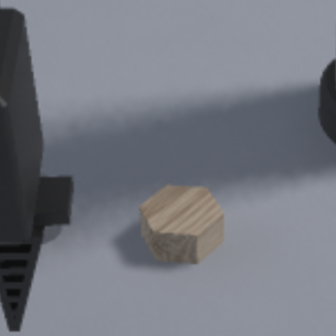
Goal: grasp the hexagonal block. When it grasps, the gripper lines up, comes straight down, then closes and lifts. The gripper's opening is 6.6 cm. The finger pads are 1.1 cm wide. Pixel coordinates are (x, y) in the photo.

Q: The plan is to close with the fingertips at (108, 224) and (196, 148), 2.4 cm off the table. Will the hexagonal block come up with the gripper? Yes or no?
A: No
